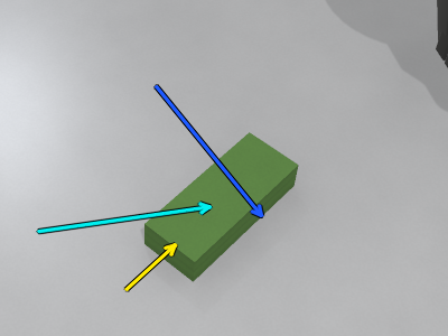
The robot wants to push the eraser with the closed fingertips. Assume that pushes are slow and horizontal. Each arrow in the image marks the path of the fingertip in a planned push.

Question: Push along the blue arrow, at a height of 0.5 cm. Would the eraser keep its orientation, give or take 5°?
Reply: No.
